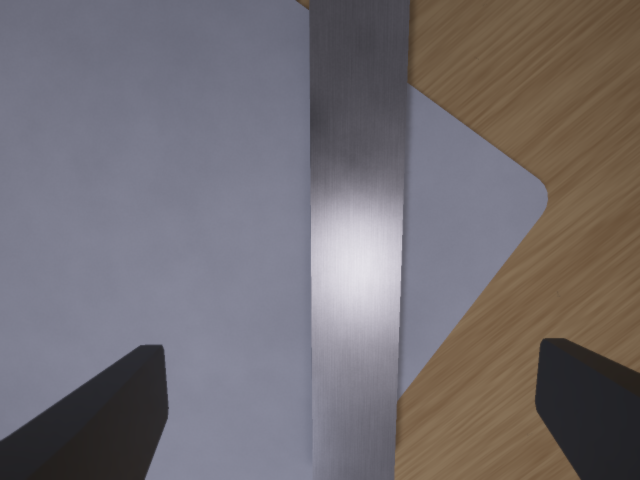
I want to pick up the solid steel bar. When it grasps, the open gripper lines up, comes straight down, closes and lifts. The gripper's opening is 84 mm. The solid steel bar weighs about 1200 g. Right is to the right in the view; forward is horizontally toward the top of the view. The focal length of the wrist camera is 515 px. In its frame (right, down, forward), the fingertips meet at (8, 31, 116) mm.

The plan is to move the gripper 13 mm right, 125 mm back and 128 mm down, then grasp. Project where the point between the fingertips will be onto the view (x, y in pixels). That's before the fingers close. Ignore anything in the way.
(354, 479)

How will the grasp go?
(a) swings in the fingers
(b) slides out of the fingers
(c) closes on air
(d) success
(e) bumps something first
a
